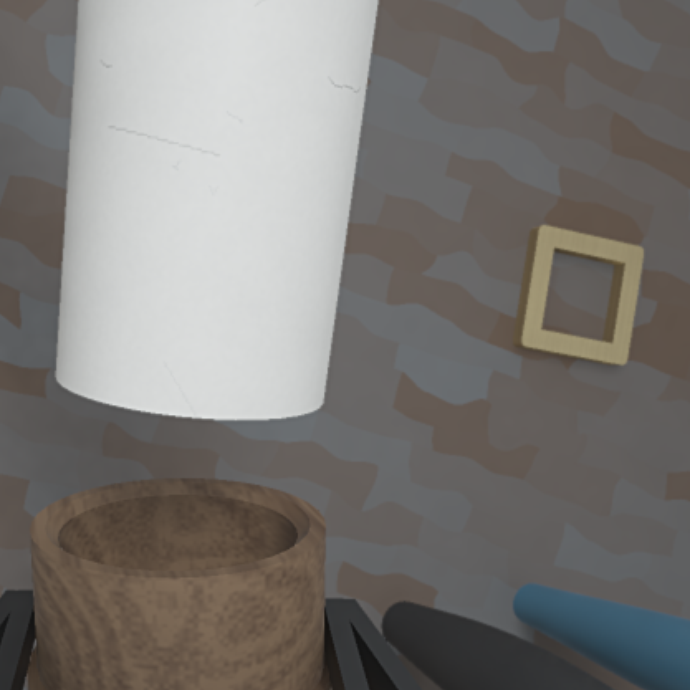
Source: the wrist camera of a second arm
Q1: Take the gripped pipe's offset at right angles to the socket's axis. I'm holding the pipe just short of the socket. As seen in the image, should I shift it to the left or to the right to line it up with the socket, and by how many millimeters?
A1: To the left, 1.8 mm

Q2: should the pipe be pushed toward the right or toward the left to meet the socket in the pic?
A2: toward the left

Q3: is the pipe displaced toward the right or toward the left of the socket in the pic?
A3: toward the right

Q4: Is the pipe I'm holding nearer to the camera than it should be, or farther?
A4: It's nearer than it should be.

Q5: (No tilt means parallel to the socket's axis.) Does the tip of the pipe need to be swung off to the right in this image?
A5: Yes.

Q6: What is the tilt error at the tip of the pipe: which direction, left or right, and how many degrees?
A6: Left, 6°

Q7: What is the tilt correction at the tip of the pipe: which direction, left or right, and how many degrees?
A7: Right, 6°
